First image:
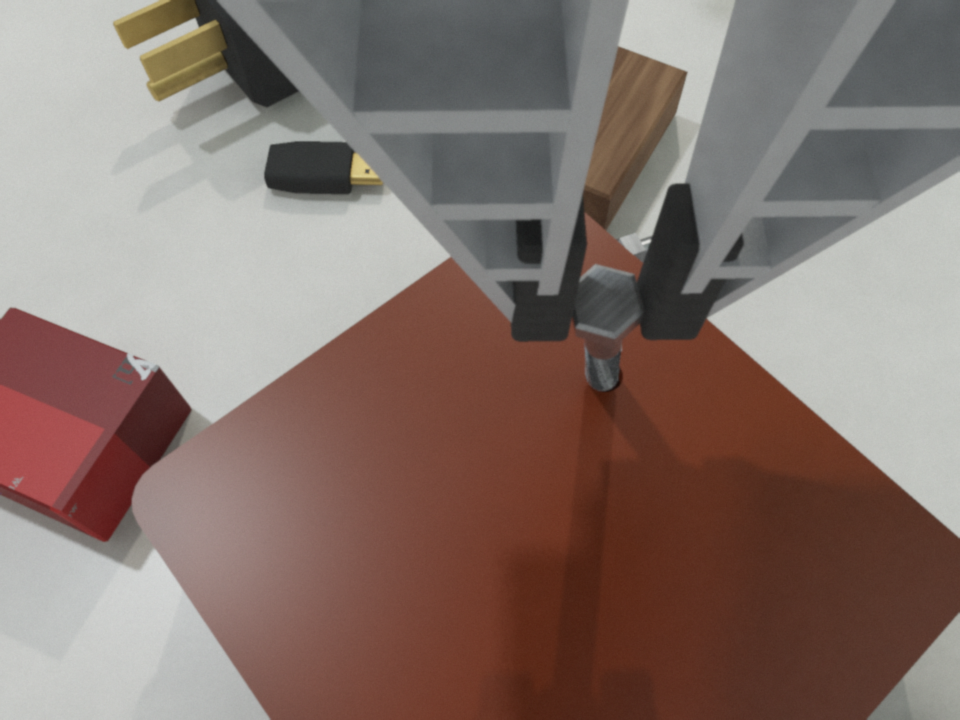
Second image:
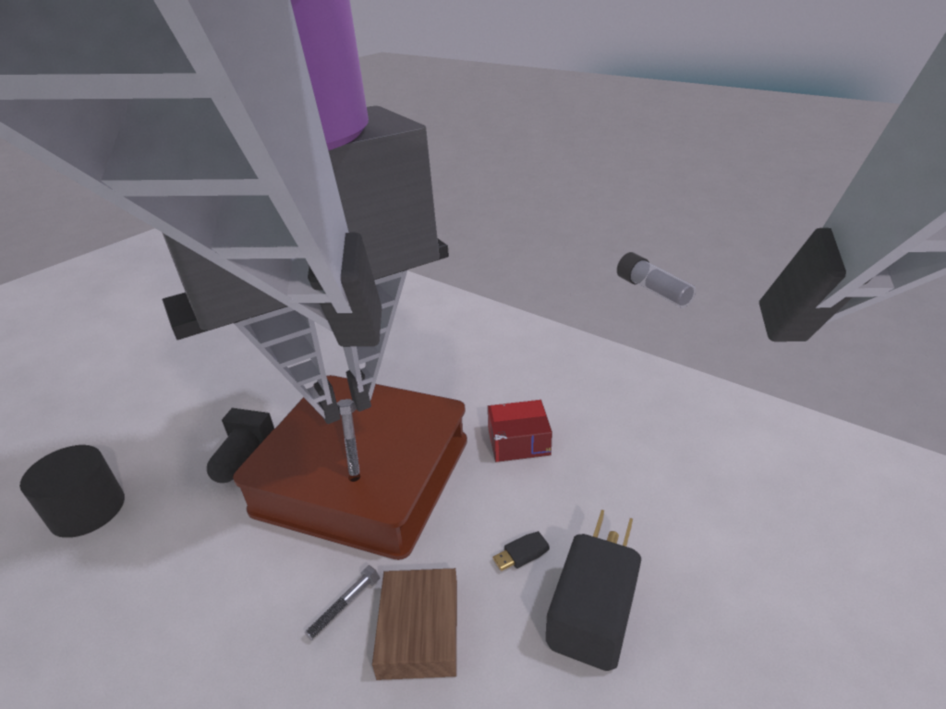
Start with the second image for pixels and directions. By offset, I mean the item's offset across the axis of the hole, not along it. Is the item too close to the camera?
No.
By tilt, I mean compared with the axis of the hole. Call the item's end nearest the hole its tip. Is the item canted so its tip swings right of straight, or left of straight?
Left
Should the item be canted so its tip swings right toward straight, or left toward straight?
Right
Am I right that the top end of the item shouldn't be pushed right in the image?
Yes
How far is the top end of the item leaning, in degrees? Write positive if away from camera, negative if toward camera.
+14°
